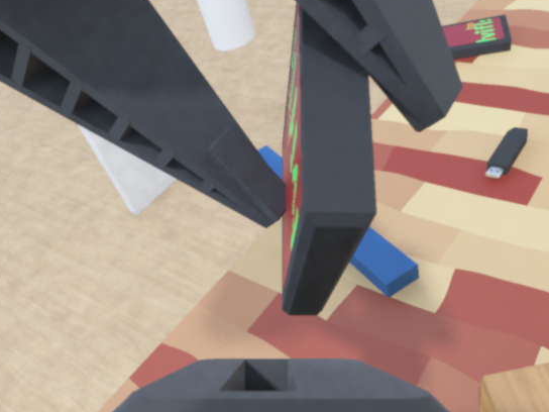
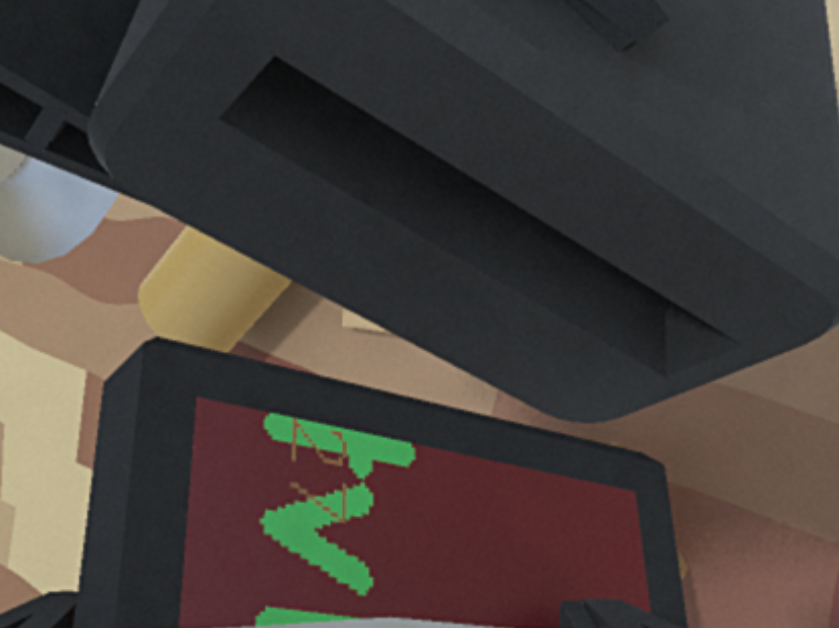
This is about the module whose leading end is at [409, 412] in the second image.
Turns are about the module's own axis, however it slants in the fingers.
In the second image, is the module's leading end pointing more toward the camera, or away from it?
away
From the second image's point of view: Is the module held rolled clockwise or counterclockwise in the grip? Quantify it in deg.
clockwise, 30.0 degrees
